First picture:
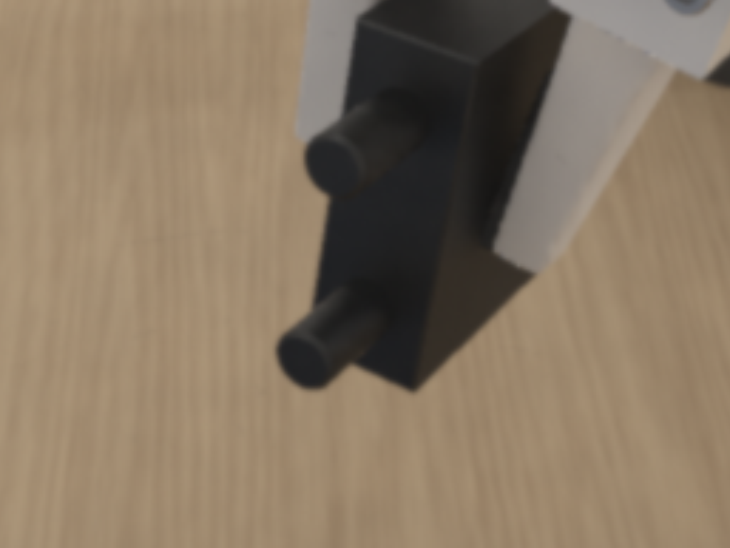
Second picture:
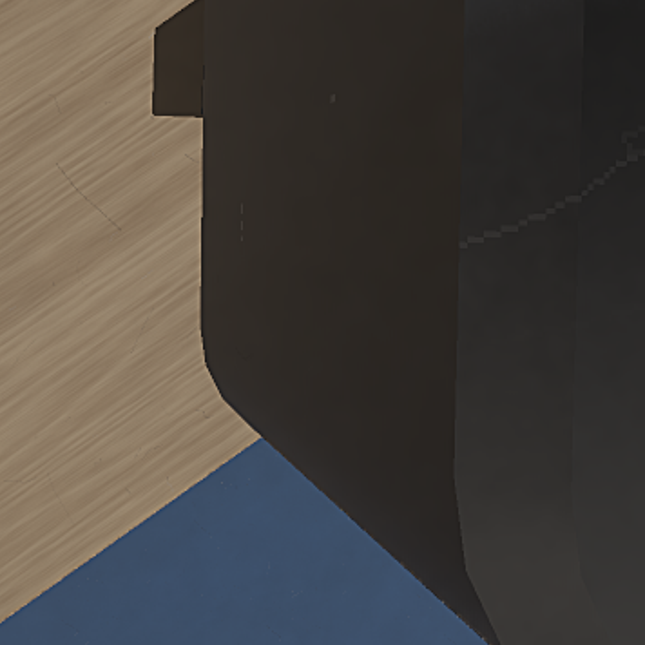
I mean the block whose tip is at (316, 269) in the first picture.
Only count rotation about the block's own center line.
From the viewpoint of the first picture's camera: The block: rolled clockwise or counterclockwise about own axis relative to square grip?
counterclockwise

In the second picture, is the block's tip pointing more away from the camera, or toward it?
away
